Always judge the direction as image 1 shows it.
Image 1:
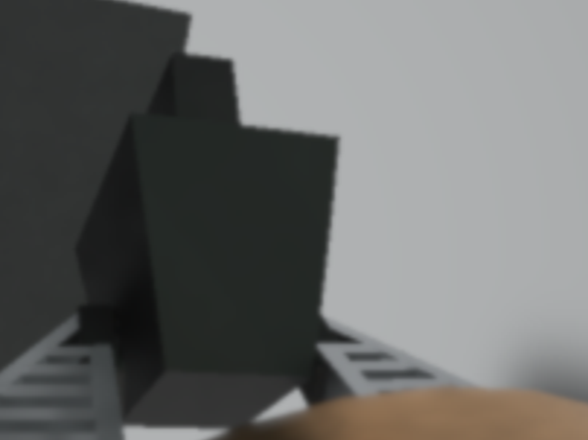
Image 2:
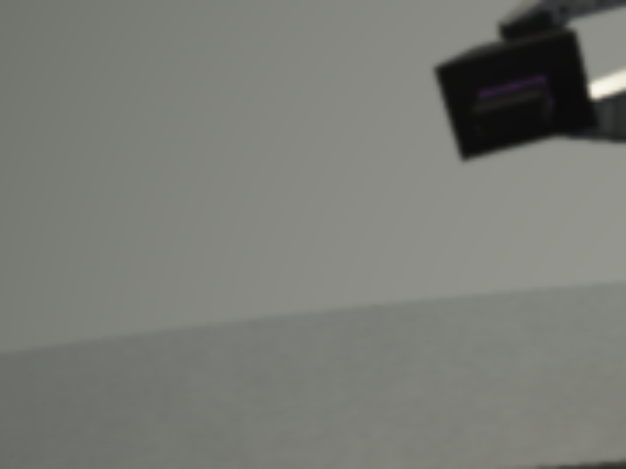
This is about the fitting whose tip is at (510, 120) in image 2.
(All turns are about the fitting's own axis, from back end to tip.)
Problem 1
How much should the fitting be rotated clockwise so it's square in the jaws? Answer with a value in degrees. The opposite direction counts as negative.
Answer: -9.4
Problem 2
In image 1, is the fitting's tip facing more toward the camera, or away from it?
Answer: Away
